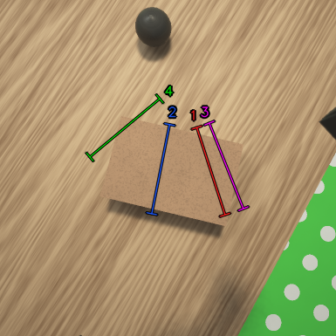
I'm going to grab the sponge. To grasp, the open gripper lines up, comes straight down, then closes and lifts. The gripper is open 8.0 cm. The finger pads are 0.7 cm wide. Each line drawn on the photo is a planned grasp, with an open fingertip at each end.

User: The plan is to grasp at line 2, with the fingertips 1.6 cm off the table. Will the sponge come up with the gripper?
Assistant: Yes
